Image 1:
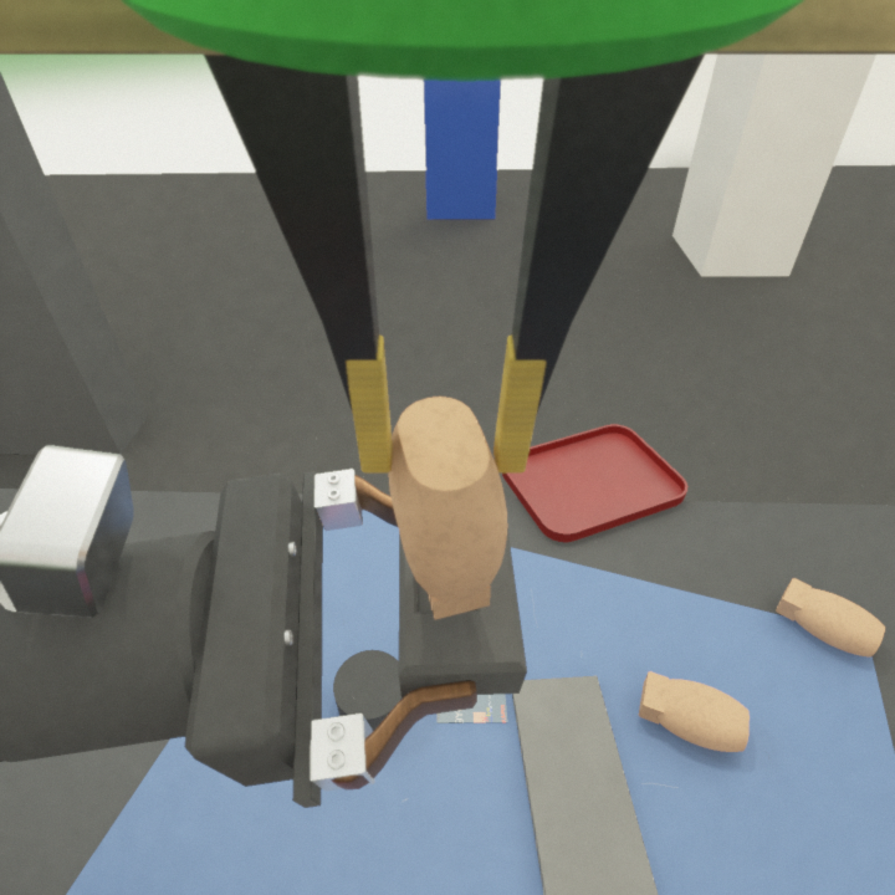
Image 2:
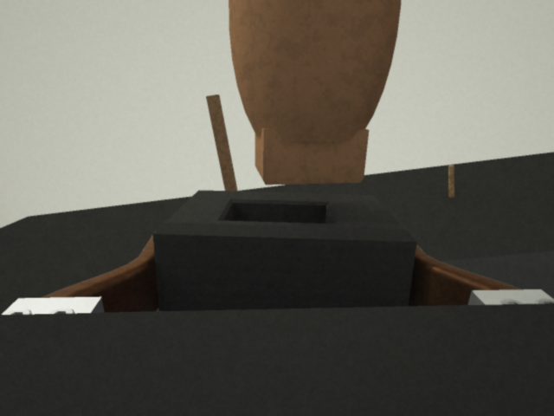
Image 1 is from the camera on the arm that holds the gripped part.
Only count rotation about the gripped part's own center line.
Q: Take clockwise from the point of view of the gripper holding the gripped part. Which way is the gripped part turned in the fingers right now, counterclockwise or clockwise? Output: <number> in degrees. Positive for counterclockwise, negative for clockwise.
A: 14

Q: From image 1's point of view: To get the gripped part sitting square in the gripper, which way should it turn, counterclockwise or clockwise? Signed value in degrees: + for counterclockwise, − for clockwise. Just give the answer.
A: -14
